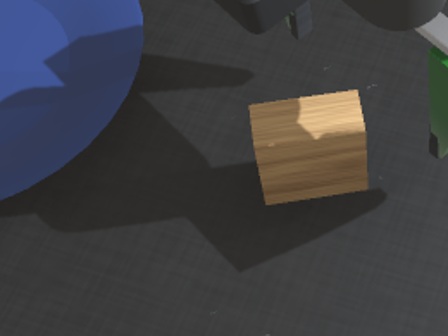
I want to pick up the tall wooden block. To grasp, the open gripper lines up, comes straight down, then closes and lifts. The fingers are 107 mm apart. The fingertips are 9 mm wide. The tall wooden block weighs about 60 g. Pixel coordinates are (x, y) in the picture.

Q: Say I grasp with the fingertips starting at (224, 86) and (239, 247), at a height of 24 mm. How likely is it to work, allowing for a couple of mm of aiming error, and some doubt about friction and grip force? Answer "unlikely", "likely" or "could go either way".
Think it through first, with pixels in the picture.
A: Way in: clear.
Between the pads: nothing. They close 11 mm to the side of it.
Answer: unlikely
